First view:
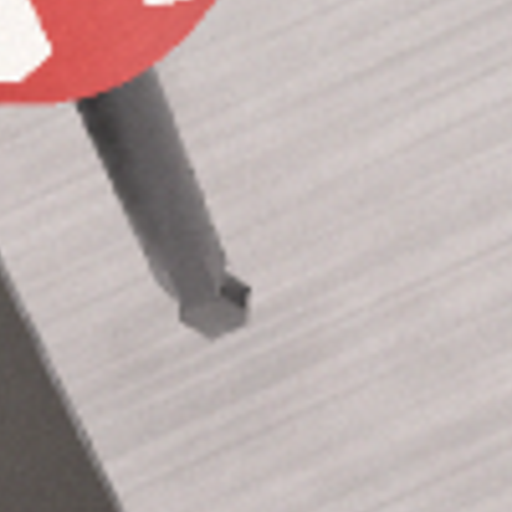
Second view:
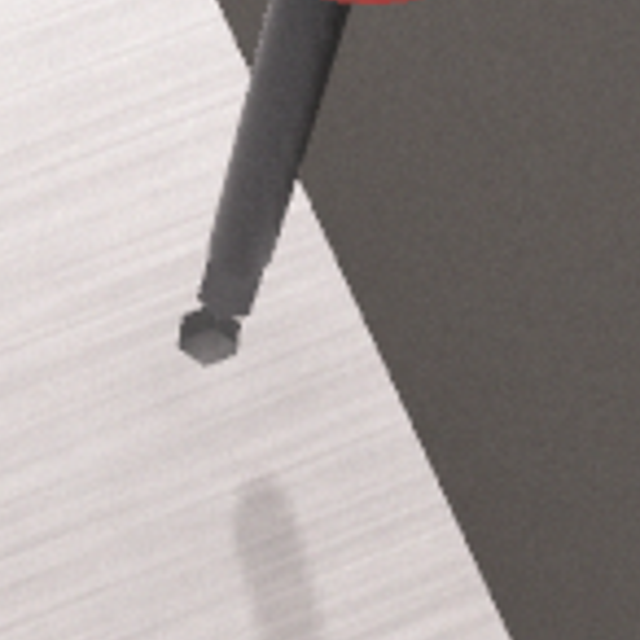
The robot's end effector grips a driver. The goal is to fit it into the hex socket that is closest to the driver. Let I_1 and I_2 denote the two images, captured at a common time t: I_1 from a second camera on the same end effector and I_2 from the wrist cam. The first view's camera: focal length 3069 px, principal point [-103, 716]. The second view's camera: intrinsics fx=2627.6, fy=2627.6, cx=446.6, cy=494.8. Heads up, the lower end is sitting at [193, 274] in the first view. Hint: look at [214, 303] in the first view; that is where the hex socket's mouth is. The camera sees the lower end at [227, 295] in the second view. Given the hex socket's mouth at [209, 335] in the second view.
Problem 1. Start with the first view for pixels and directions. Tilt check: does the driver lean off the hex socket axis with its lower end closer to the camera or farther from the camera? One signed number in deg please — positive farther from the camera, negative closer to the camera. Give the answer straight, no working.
2.7
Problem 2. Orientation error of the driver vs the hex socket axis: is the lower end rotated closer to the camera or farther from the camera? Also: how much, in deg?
2.7 degrees farther
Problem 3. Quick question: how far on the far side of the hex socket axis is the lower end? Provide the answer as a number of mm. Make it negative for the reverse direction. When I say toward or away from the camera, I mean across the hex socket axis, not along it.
-1
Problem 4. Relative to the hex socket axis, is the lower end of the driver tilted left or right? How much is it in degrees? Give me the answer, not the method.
5.9 degrees right
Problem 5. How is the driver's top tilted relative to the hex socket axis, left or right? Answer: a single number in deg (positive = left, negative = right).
5.9
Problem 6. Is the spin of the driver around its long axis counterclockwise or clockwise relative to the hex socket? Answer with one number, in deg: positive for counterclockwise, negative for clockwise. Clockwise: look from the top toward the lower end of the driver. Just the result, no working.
-9.3
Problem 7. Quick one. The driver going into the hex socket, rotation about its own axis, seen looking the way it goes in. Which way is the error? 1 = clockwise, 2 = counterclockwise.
1
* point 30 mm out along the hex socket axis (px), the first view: [211, 160]
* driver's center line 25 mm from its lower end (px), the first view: [149, 169]
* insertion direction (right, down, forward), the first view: [0.11, 0.19, 0.98]
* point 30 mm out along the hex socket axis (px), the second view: [209, 204]
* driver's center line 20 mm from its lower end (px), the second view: [256, 194]
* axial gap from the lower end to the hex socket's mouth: 9 mm
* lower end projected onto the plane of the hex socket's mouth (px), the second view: [226, 329]
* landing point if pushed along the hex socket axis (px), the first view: [194, 311]
